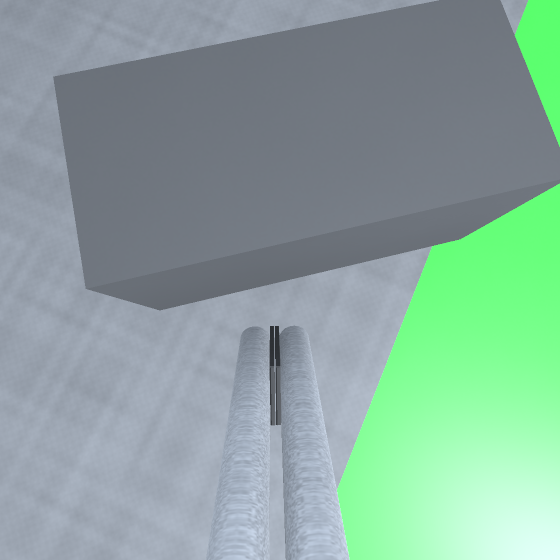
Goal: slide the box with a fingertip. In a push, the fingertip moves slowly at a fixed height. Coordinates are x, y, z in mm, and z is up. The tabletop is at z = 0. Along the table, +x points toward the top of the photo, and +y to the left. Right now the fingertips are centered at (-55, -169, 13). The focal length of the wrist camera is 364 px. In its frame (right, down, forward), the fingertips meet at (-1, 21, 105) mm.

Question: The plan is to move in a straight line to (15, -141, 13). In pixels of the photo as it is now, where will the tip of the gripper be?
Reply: (189, 129)

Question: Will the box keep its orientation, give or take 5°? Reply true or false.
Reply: false

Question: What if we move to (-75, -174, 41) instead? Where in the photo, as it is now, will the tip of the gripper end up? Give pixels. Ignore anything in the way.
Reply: (301, 457)
